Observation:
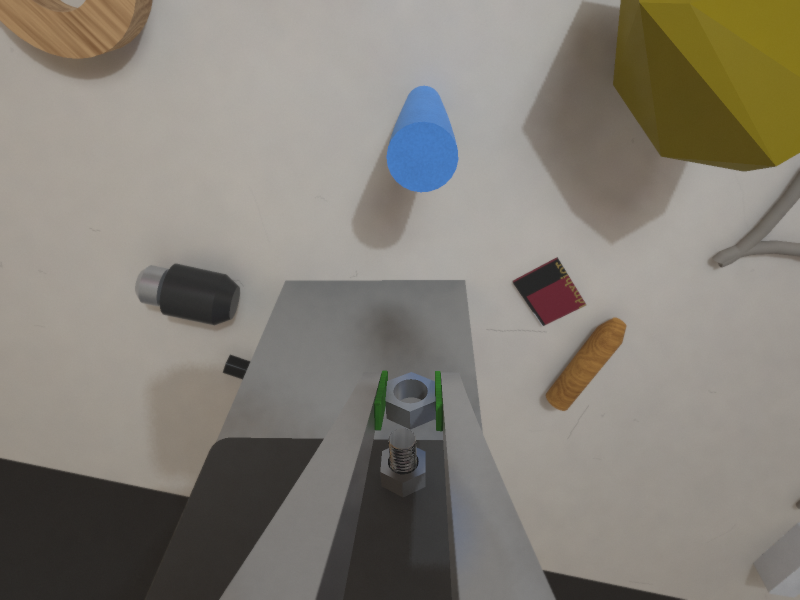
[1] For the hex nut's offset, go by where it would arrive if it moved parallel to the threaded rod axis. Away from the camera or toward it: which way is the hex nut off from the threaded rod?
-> away

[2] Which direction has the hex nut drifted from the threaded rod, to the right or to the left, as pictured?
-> It has drifted to the right.

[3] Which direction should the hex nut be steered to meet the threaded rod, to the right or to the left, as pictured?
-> It should be steered to the left.
